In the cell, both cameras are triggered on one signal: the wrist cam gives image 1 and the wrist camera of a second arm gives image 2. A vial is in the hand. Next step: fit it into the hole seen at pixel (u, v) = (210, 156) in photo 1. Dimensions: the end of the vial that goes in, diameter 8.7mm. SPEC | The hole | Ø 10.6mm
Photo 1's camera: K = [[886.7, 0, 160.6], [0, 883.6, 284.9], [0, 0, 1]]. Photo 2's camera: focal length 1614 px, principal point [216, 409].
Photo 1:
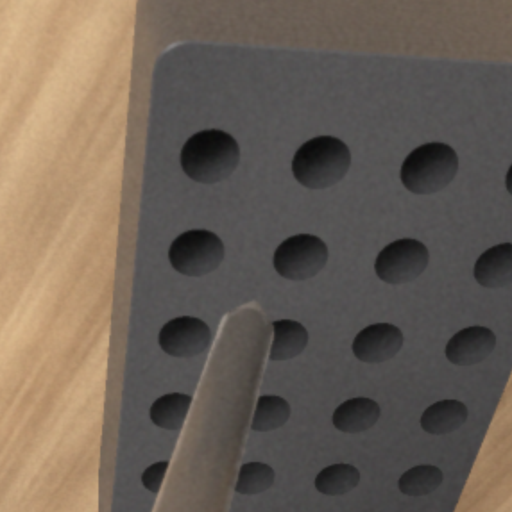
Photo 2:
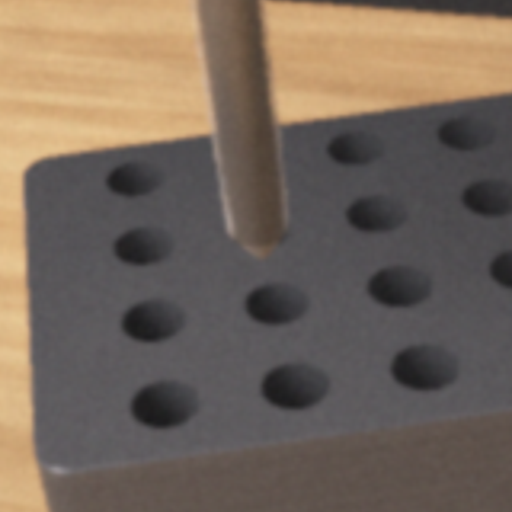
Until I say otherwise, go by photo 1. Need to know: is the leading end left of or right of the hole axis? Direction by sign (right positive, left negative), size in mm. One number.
0.5
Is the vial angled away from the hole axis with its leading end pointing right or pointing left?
Right
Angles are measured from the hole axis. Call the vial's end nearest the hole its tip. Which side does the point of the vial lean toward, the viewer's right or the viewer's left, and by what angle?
The viewer's right, 16°
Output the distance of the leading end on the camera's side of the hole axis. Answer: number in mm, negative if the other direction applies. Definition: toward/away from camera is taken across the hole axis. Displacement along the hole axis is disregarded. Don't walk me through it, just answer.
-18.5
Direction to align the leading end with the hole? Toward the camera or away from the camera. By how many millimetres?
Toward, 18.5 mm
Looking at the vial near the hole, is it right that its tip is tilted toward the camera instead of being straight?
No
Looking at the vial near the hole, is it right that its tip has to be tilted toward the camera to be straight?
Yes
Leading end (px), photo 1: [254, 306]
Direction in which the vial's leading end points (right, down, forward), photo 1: [0.24, -0.48, 0.84]
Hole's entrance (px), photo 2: [165, 404]
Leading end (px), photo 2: [262, 252]
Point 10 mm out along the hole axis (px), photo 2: [157, 354]
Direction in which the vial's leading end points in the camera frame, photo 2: [0.10, 0.46, 0.88]
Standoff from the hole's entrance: 20.4 mm
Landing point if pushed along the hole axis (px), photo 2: [271, 357]
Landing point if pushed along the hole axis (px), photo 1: [236, 242]
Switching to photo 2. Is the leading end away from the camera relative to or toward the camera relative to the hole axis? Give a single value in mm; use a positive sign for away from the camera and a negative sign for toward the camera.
7.7
